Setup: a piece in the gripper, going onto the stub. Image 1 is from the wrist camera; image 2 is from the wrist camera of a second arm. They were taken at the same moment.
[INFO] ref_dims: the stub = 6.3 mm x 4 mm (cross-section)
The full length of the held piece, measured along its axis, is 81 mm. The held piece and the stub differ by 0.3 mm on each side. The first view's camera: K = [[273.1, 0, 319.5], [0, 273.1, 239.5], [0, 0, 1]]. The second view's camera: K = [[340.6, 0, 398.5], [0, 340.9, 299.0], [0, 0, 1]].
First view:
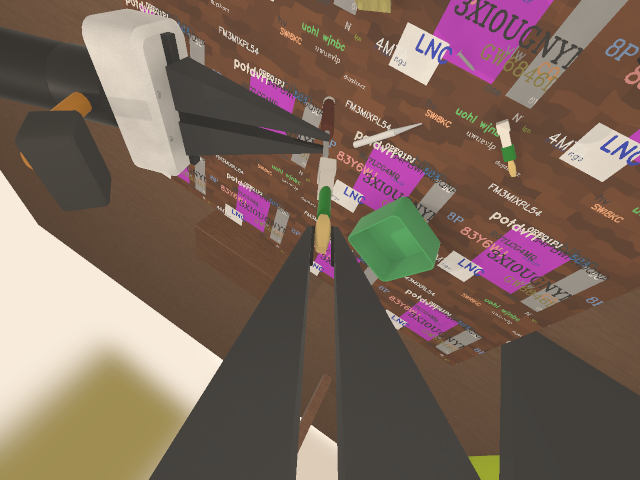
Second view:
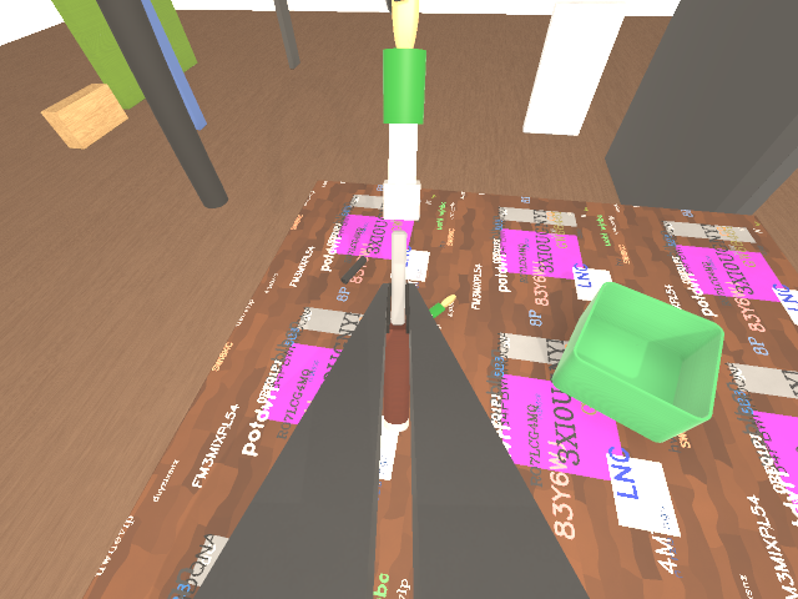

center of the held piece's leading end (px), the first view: (327, 166)
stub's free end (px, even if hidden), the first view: (325, 161)
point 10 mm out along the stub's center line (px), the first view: (324, 168)
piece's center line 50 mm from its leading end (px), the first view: (323, 211)
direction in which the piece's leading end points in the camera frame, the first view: [0.05, -0.73, 0.68]
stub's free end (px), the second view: (399, 231)
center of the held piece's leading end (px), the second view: (401, 216)
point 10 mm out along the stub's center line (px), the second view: (399, 206)
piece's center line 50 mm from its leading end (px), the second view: (404, 69)
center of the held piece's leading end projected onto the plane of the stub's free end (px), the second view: (401, 229)
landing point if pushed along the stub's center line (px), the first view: (327, 162)
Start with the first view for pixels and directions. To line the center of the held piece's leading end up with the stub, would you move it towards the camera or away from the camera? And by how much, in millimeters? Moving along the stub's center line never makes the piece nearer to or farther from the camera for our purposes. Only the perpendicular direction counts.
towards, 0.9 mm
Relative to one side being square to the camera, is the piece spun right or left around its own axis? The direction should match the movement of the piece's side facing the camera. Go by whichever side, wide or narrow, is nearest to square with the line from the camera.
right
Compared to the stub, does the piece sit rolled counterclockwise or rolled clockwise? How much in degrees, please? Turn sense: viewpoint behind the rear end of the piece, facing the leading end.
0°
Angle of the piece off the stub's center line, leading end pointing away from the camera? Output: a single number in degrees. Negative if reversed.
0
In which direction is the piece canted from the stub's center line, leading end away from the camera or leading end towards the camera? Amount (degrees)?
0°
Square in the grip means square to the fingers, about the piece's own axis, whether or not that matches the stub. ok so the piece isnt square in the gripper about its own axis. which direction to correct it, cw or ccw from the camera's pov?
ccw
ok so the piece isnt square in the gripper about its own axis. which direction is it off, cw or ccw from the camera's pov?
cw
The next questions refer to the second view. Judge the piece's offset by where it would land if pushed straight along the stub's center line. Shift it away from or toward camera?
Toward
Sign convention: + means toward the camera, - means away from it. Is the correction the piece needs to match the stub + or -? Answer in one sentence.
The correction is +.
